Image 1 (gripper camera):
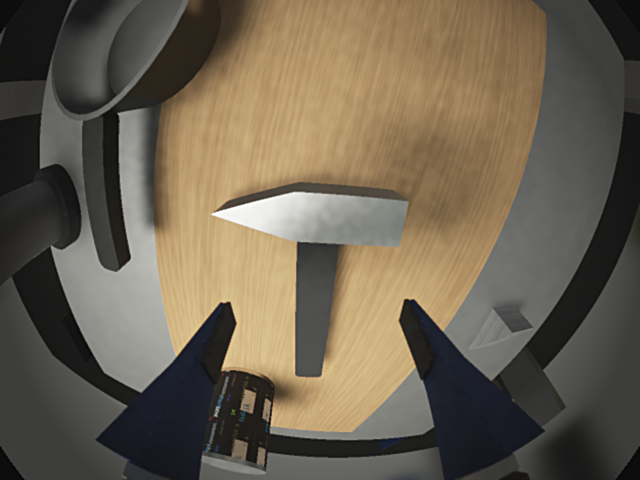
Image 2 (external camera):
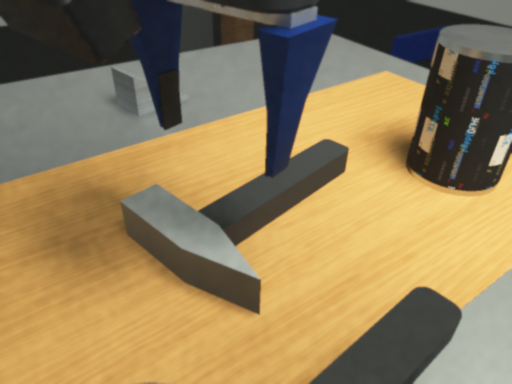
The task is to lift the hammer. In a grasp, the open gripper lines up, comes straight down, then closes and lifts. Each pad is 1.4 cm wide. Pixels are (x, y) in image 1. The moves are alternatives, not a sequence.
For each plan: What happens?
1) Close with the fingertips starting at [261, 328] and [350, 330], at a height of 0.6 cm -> It swings in the fingers, since they grip too far from its center of mass.
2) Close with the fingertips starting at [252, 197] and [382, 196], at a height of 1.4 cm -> A finger hits the hammer on the way in.
